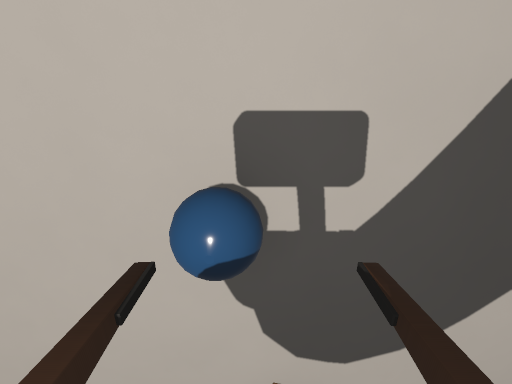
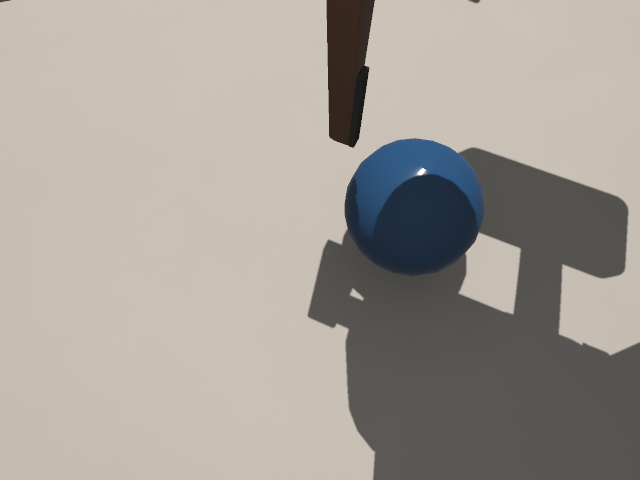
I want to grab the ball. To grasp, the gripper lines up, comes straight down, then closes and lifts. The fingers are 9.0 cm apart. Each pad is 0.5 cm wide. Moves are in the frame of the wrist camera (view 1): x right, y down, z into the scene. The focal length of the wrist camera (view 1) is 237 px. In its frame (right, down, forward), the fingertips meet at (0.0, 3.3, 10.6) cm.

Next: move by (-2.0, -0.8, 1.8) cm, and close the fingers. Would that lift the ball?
Yes
